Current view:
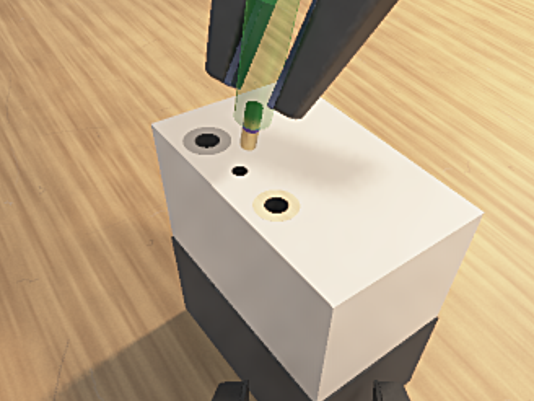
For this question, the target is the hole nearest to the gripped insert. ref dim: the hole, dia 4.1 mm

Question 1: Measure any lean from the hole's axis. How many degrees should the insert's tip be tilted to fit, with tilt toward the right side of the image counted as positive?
9°
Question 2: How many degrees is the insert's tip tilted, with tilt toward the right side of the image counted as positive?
-9°
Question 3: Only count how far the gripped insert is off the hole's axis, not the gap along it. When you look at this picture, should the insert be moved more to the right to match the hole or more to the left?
left
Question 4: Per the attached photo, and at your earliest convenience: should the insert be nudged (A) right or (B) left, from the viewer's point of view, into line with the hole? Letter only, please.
B
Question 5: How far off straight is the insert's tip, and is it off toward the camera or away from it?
6°, away from the camera
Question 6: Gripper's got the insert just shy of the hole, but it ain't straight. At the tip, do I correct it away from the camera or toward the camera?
Toward
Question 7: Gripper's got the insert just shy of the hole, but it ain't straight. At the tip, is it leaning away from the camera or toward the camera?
Away
